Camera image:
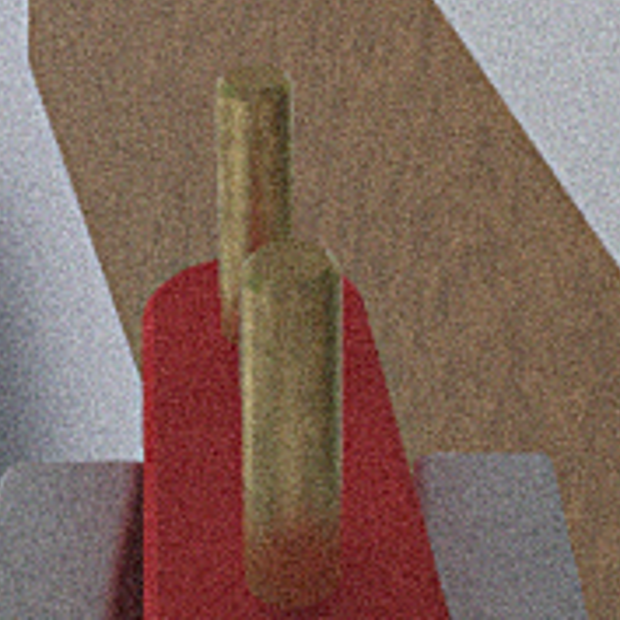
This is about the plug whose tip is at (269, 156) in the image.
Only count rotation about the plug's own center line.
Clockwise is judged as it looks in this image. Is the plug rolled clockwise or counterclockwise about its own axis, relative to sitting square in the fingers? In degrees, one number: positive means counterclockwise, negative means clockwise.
8
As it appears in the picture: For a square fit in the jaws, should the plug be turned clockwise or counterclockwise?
Clockwise
